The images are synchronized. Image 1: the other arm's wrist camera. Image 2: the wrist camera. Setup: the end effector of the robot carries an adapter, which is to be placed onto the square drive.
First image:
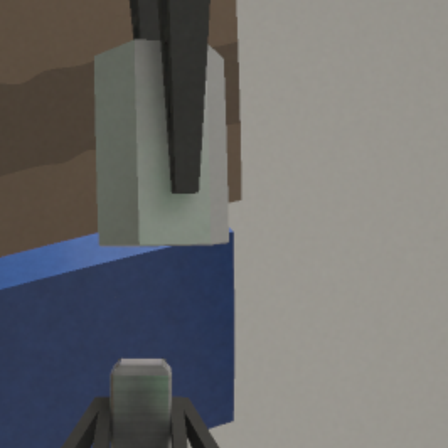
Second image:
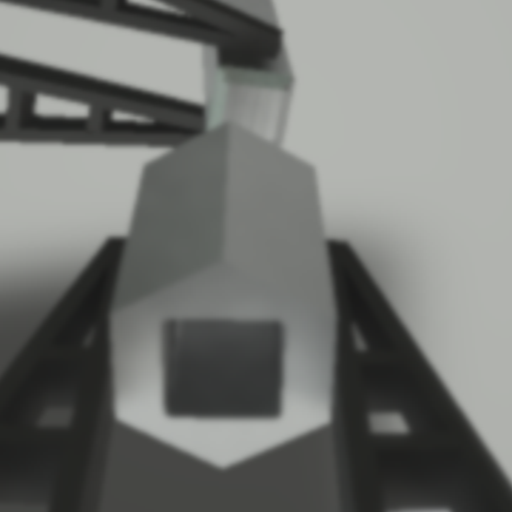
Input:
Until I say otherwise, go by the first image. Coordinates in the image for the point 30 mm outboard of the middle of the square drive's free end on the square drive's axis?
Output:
[141, 219]
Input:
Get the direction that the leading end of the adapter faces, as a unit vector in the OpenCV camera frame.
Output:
[0.03, 0.99, 0.16]
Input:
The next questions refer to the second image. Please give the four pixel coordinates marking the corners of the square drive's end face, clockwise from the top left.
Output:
[223, 77], [289, 86], [277, 146], [213, 137]
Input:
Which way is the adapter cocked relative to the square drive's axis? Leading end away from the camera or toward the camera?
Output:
away
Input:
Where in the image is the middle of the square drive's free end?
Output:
[251, 112]
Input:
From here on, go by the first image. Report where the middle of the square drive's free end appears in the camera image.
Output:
[141, 361]
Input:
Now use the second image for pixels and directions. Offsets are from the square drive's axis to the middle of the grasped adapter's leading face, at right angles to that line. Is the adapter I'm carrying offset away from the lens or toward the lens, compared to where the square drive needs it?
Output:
It's offset away from the lens.
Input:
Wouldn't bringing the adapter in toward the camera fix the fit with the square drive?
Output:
Yes
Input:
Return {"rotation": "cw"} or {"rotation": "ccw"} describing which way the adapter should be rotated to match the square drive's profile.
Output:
{"rotation": "cw"}
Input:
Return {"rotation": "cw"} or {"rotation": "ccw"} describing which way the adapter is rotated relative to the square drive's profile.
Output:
{"rotation": "ccw"}
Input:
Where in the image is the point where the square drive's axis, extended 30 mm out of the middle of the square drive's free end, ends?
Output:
[265, 199]
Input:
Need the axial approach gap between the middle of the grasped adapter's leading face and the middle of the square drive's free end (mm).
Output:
24.7 mm
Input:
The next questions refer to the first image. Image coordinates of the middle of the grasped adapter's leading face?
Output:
[164, 244]
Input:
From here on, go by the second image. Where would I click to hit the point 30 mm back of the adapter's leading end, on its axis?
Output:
[224, 324]
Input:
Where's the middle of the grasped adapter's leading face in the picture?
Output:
[229, 209]
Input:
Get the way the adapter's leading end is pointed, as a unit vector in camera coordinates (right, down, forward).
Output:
[-0.01, -0.38, 0.93]
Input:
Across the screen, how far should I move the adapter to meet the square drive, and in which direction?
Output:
5.1 mm to the right
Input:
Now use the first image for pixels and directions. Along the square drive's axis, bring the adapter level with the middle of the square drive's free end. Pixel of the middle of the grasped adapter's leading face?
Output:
[164, 364]
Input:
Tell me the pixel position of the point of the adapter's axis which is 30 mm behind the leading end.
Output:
[161, 99]
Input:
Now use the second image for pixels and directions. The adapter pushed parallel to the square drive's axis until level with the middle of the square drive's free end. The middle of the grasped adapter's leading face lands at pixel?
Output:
[222, 136]
